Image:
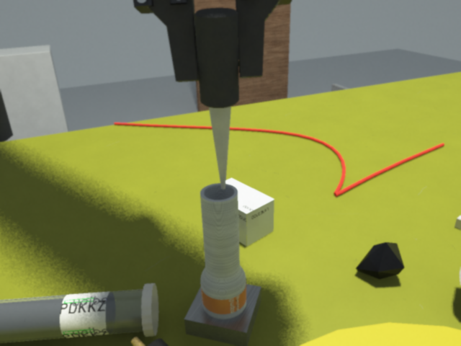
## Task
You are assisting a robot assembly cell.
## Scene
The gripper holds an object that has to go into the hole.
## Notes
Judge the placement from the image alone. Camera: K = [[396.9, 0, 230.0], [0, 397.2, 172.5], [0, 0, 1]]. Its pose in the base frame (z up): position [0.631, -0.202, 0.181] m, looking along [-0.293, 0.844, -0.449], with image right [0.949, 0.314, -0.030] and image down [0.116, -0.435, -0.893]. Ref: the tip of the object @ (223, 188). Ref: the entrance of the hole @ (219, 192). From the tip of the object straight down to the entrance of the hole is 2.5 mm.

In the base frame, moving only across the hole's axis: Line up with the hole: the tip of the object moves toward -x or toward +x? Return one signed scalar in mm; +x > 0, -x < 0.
-2

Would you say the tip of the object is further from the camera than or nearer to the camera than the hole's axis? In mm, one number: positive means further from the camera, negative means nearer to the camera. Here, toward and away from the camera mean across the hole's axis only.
0

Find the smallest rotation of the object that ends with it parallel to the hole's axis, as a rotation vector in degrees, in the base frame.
[-4, -2, 0]

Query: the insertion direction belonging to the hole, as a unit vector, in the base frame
[0.00, 0.00, -1.00]

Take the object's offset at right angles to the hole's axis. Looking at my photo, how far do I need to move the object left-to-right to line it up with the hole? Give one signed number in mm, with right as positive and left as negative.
-2 mm

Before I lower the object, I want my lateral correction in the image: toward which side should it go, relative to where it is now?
The left.

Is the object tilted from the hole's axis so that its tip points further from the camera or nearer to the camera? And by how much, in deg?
Further, 5 deg

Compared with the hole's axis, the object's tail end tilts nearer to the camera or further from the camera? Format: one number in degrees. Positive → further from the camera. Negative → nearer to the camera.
-5
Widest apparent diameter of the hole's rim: 31 px
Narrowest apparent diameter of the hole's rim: 15 px
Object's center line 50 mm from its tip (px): (219, 95)
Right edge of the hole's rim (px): (234, 191)
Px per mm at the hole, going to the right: 1.9
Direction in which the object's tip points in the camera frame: [0.03, 0.85, 0.52]
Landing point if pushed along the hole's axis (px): (223, 192)
